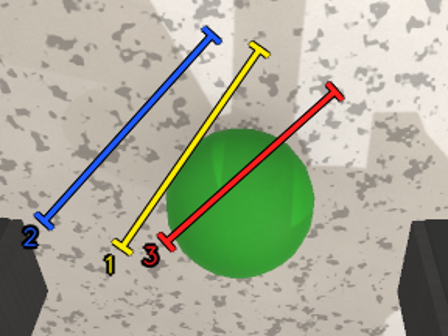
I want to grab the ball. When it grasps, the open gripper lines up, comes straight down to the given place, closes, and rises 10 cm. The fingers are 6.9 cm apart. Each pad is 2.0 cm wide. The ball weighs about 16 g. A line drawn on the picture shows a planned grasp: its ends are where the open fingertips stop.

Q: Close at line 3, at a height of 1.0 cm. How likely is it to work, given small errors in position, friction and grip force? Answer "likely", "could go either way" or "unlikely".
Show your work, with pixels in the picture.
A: Open fingertips: [166, 242] and [334, 91]
Way in: clear.
The fingers overlap it by 2.7 cm from their tips.
Width at the pads: 3.6 cm
Once gripped, the pads press on it head-on.
Weight: about 16 g
Center of mass: [240, 201], 0.1 cm horizontally from the middle of where it's gripped
The pads can hold that.
Answer: likely
